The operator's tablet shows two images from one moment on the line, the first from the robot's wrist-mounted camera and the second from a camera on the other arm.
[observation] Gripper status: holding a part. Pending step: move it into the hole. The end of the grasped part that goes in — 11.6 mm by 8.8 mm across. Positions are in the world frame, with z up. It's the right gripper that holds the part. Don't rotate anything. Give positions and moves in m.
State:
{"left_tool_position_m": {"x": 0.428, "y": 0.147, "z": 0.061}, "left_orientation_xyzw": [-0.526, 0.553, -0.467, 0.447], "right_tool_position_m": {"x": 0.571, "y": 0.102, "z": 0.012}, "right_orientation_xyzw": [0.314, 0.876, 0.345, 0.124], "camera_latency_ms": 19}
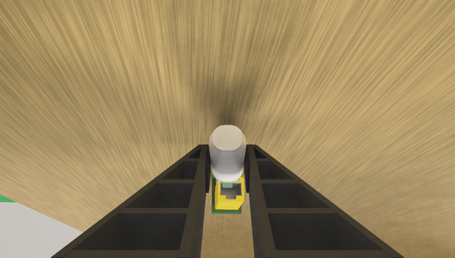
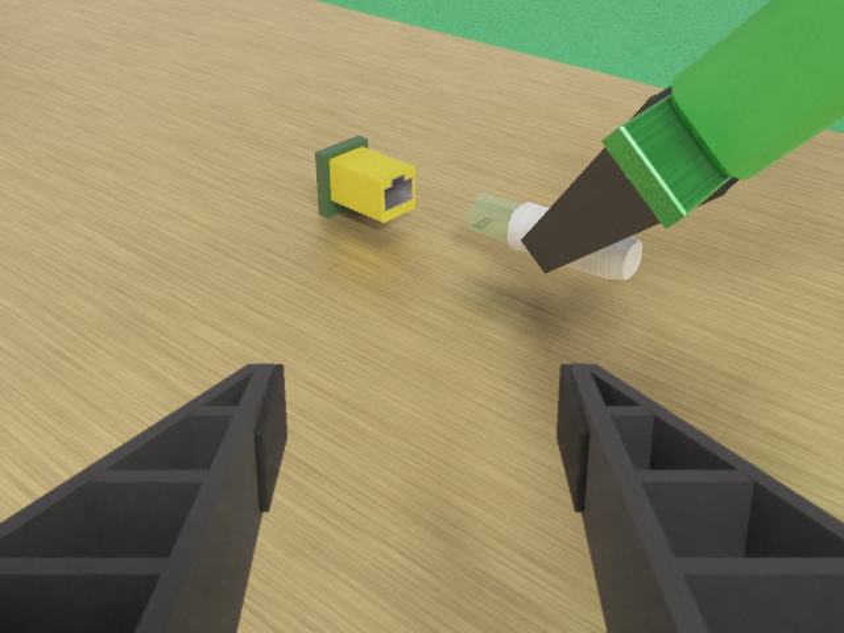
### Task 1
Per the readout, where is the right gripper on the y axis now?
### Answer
0.102 m
